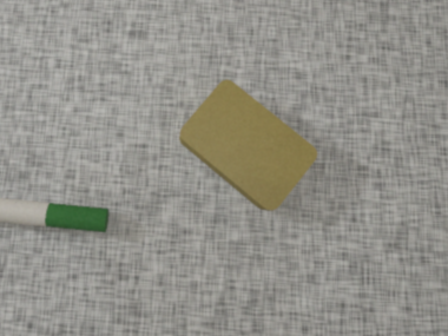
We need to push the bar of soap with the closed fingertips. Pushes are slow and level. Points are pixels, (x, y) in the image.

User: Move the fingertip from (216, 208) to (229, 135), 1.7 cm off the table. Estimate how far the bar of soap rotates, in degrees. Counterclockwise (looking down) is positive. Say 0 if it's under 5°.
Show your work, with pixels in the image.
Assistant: In the image, it goes mostly up.
The center of mass is at (245, 145).
The push's line passes left of the center of mass.
Pushing up, left of the center of mass, turns it clockwise.
Answer: -29
